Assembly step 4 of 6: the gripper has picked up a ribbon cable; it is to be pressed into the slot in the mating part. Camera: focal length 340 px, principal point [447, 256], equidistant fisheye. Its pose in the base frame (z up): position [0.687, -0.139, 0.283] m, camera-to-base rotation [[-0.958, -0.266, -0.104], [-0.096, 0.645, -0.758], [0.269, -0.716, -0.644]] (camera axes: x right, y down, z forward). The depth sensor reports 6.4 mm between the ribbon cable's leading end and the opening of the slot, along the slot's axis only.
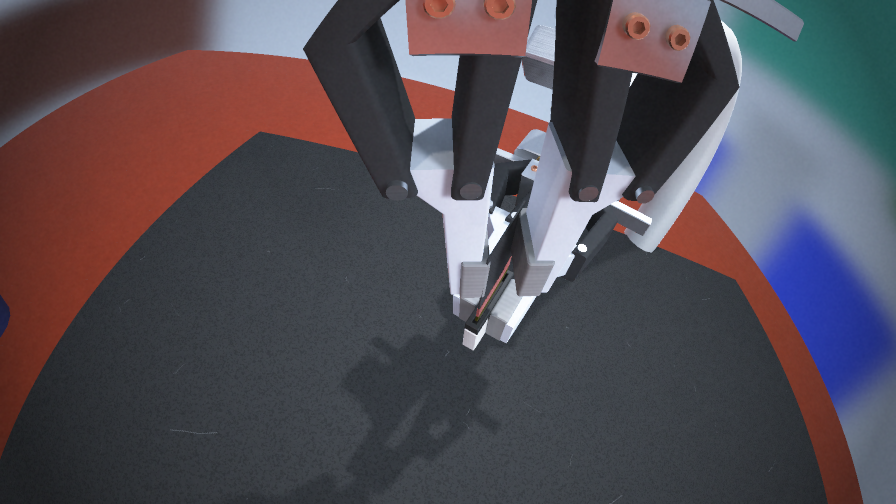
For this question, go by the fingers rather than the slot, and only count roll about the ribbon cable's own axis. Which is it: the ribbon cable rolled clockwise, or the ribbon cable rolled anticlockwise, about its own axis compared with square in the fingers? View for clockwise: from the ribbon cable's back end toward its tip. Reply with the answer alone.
clockwise

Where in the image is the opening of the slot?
[491, 296]

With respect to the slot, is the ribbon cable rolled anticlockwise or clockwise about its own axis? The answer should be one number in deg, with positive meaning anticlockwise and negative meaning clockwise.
2

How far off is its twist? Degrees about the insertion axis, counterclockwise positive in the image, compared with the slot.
+2

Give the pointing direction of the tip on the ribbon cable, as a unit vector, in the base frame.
[-0.23, -0.25, -0.94]

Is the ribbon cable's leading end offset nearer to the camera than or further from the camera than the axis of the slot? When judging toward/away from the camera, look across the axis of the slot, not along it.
nearer

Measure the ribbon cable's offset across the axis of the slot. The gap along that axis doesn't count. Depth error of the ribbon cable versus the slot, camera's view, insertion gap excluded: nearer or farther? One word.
nearer

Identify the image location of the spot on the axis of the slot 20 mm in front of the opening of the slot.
[497, 270]

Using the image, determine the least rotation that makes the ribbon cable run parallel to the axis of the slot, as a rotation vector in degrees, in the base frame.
[0, 0, 0]

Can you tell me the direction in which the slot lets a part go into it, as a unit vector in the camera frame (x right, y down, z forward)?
[-0.01, 0.58, 0.82]

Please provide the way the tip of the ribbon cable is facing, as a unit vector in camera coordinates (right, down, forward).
[-0.01, 0.58, 0.82]

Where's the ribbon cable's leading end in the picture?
[492, 294]

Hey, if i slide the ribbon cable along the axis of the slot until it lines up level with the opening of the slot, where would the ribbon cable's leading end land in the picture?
[490, 301]

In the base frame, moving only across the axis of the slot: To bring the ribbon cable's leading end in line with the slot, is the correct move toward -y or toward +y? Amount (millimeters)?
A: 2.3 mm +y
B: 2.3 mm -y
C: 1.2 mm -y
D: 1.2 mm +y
B

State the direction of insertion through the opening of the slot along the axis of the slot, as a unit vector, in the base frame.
[-0.23, -0.25, -0.94]
